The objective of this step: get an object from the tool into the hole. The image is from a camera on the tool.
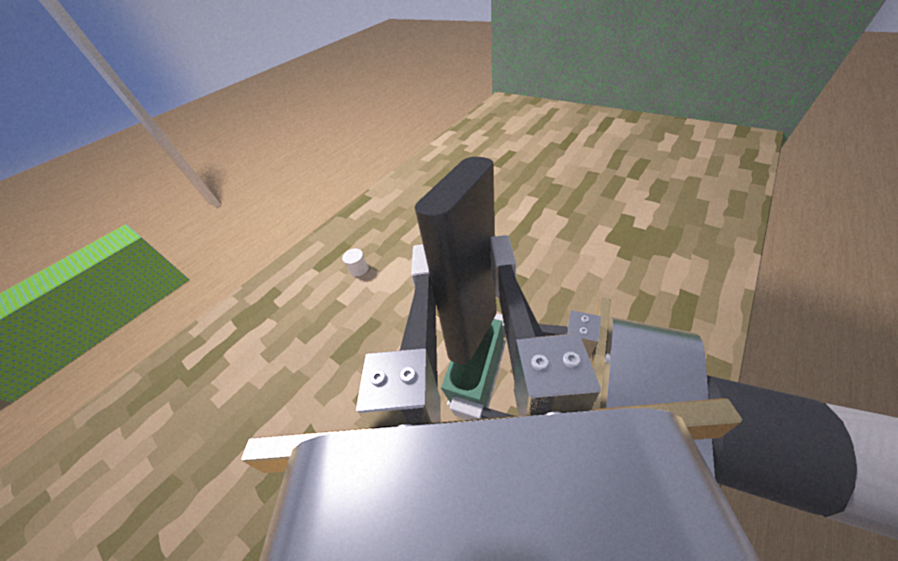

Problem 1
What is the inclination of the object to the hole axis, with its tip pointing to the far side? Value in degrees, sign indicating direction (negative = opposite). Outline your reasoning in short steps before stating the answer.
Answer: If it were straight, the object would be seen about 26° from end-on
It's seen about 36° from end-on
Its back end leans 36 - 26 = 10° to the far side, so its tip points to the near side
So: -10

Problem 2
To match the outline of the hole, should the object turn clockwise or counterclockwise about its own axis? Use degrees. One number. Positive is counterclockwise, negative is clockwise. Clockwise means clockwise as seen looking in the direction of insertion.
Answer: 9

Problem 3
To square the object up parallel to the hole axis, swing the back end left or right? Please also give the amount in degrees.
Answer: left, 4 degrees

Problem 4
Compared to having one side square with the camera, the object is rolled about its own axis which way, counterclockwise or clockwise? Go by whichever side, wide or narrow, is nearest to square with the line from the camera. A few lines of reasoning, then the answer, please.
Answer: Across its tip, its midline runs from (462,328) to (484,336)
Square to the camera, that would run from (460,333) to (485,331)
So it's rolled about 32° clockwise
So: clockwise

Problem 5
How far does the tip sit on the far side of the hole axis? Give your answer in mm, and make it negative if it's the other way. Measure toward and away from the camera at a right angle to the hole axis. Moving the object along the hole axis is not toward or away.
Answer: -1.3

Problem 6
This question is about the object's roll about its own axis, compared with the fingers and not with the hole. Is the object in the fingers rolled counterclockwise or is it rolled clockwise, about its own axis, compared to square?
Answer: clockwise

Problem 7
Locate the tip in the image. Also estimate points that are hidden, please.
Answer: (473,332)

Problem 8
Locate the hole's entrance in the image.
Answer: (473,352)

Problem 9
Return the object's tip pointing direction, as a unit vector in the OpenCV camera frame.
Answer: [0.12, 0.71, 0.70]

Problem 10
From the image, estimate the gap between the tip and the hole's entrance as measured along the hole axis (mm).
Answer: 28.6 mm

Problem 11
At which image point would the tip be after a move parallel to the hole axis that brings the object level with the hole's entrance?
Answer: (478,353)
